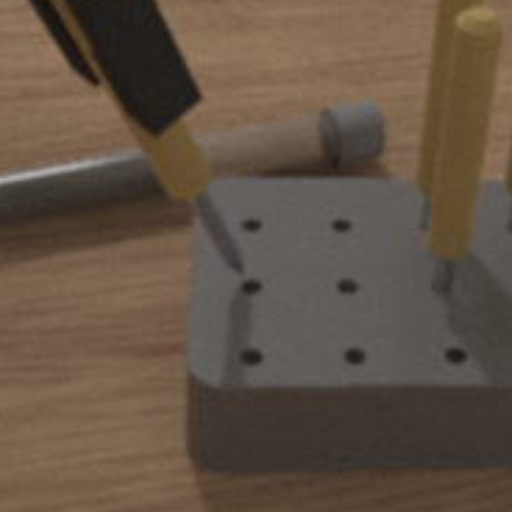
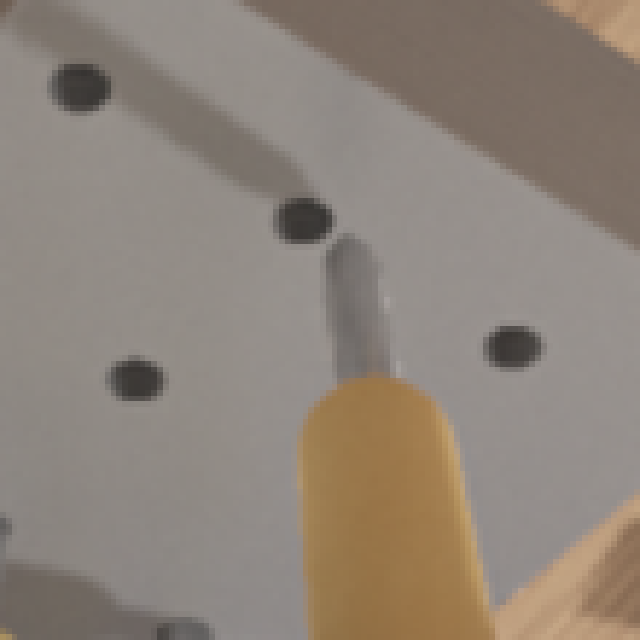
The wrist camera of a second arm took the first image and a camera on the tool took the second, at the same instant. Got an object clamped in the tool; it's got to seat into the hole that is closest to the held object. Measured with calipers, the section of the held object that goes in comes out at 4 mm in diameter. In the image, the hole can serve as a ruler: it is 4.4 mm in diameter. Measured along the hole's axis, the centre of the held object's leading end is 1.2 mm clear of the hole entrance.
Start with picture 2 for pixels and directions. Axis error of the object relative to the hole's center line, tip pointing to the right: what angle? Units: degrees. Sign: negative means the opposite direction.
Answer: -1
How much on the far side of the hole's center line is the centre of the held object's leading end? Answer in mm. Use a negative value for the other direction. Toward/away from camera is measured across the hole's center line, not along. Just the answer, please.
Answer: 0
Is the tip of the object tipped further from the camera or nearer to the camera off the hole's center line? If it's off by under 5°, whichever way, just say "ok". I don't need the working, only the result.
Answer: Further
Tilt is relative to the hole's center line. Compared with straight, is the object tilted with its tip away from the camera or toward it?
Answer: It's tilted with its tip away from the camera.
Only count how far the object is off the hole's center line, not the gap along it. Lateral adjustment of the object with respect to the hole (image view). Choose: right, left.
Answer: Left
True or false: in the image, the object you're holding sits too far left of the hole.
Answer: False
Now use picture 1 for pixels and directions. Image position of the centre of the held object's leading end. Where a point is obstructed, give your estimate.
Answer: (242, 274)
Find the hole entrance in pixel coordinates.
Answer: (251, 286)
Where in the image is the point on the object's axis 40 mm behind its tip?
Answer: (174, 156)
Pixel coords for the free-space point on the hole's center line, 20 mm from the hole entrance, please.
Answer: (254, 208)
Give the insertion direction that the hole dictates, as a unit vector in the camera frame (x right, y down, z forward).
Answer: [-0.09, 0.86, 0.50]
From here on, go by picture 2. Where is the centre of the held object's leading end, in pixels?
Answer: (345, 235)
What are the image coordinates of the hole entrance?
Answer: (302, 221)
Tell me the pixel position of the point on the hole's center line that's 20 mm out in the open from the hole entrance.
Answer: (311, 463)
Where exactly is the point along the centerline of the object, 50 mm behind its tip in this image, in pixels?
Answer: (399, 628)
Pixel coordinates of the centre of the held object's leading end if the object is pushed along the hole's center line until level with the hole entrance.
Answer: (345, 222)
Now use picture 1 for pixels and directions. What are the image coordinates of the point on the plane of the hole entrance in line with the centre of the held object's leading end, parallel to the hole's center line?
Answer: (242, 278)
